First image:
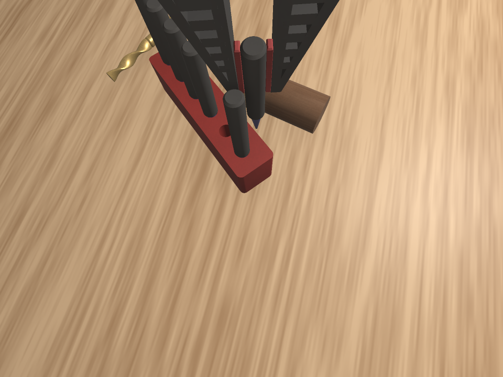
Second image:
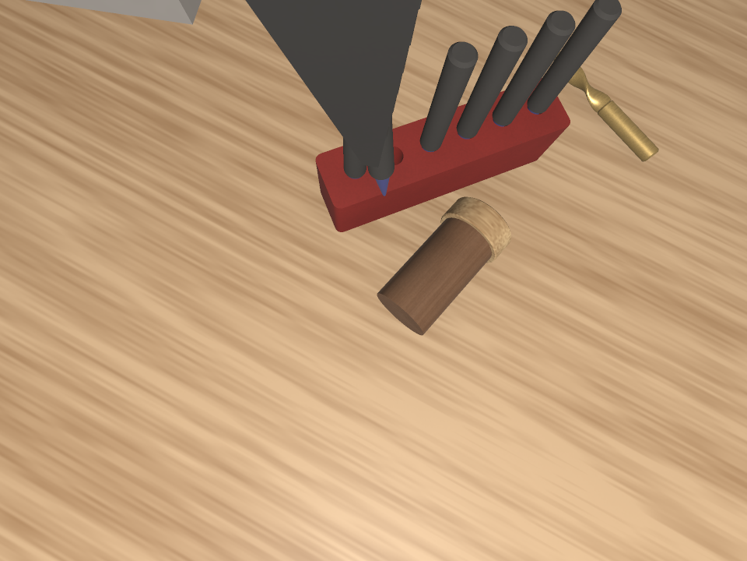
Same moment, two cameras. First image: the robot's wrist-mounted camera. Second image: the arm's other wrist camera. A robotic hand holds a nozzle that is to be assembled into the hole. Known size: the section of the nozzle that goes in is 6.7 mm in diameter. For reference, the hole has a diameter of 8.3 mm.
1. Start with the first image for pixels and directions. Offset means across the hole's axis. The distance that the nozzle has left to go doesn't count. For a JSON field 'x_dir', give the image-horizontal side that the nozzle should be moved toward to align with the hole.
left
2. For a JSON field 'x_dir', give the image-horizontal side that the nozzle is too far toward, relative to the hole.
right
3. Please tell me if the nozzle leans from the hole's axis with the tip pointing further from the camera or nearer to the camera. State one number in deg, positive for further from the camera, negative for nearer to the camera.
+8.2
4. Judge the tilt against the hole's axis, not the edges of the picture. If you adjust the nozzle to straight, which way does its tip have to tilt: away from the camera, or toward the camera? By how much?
Toward the camera, 8.2 degrees
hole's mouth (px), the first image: [225, 130]
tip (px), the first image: [256, 127]
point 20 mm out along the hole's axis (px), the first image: [220, 110]
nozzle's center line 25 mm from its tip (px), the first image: [255, 106]
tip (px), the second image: [384, 194]
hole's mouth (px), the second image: [393, 155]
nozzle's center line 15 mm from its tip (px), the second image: [382, 175]
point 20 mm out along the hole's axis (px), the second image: [399, 126]
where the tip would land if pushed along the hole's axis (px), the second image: [383, 196]
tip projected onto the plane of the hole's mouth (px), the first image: [256, 129]
